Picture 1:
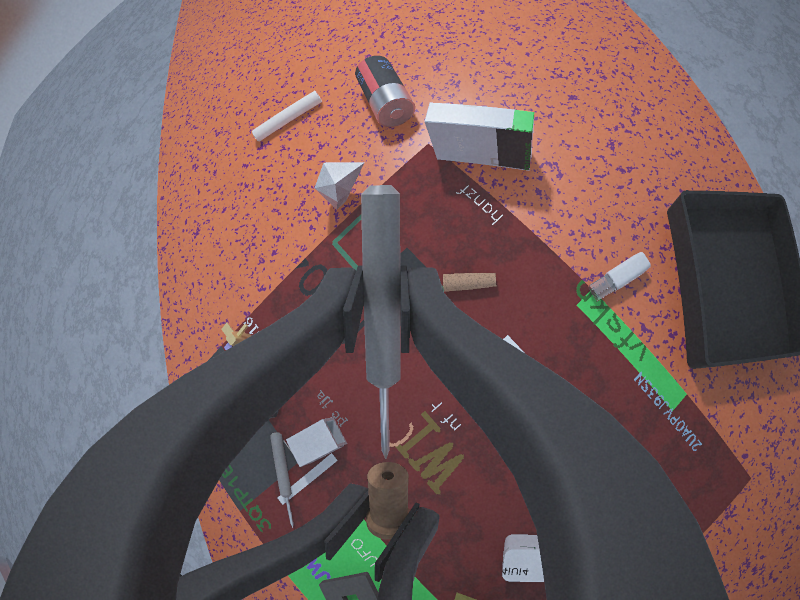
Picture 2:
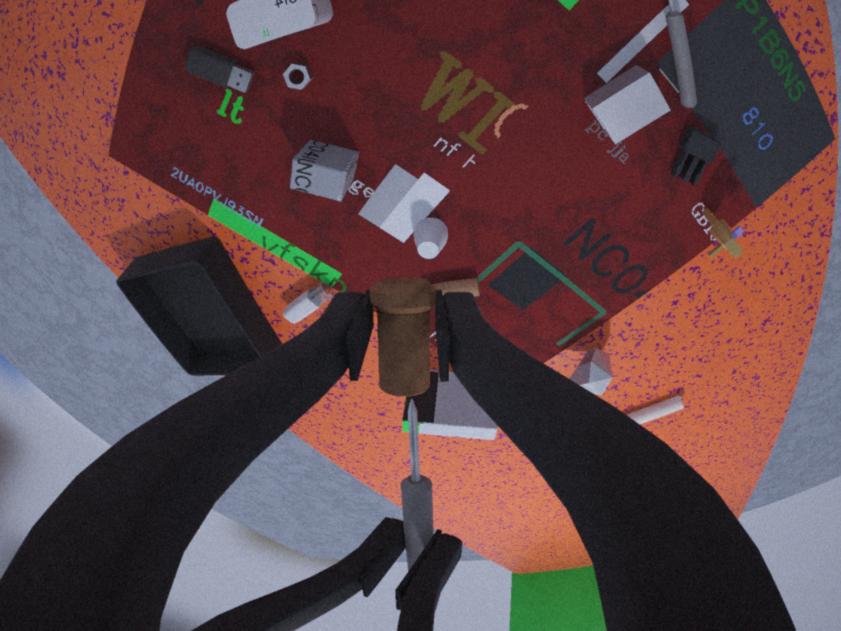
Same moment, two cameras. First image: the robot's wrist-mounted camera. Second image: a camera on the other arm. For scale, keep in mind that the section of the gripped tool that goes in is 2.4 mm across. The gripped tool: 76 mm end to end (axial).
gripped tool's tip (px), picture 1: (385, 458)
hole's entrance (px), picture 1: (387, 474)
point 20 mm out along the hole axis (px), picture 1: (386, 423)
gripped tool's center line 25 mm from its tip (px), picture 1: (383, 385)
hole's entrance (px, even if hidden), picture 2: (404, 386)
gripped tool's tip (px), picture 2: (411, 399)
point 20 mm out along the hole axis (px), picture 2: (405, 457)
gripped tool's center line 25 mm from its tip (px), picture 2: (415, 477)
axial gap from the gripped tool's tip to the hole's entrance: 4.2 mm
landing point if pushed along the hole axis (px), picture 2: (411, 383)
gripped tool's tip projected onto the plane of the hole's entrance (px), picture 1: (386, 468)

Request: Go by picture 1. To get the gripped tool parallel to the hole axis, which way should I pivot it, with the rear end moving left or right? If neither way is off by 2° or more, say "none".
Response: none

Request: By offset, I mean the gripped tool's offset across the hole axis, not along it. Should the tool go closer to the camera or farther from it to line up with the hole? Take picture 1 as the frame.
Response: Closer

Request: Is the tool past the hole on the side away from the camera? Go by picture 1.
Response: Yes

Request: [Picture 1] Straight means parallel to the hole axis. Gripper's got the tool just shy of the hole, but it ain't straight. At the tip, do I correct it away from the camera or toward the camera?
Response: Away

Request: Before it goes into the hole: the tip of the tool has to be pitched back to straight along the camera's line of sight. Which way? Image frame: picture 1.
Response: Away from the lens

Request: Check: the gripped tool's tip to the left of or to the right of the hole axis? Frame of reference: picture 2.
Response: right

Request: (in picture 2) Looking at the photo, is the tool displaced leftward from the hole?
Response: No

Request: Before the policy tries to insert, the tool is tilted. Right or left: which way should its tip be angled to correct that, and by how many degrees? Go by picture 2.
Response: Right, 2 degrees

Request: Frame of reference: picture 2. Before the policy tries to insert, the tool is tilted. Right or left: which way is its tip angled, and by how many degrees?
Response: Left, 2 degrees
